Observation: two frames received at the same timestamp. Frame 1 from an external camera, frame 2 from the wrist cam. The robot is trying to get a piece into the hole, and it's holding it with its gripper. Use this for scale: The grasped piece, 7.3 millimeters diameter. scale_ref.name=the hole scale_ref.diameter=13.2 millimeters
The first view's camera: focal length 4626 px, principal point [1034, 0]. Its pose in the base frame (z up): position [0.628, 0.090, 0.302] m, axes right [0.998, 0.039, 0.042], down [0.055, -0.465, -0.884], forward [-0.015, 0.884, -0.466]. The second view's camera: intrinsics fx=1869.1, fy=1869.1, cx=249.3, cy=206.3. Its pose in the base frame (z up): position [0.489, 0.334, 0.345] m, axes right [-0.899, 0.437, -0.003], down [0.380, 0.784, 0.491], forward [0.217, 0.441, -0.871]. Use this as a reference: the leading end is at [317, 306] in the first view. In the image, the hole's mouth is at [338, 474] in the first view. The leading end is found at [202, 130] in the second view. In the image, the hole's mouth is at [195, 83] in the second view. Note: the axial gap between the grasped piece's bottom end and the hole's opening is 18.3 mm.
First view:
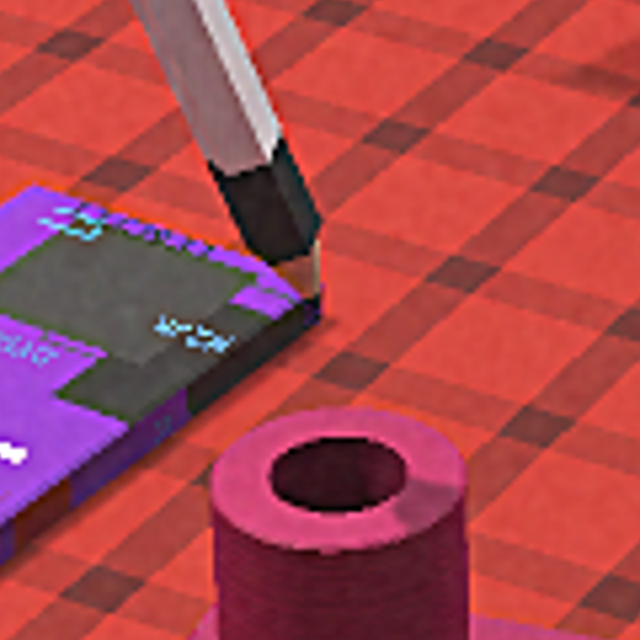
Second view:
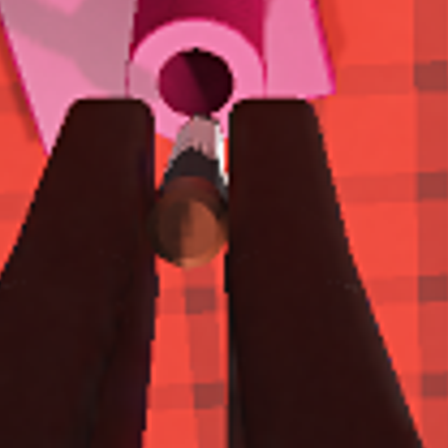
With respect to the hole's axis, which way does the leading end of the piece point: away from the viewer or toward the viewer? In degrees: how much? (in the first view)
Away, 18.5°
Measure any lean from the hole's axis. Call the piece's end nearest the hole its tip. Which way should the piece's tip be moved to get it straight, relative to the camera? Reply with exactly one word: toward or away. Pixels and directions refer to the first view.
toward
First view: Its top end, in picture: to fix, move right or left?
right
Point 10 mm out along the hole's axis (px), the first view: [335, 385]
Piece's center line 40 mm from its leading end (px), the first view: [188, 25]
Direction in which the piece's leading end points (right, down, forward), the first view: [0.16, 0.66, 0.73]
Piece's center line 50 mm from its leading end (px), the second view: [199, 153]
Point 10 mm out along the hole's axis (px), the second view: [194, 109]
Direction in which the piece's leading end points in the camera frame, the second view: [-0.02, -0.10, 0.99]
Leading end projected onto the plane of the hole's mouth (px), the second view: [205, 81]
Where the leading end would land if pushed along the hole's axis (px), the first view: [322, 471]
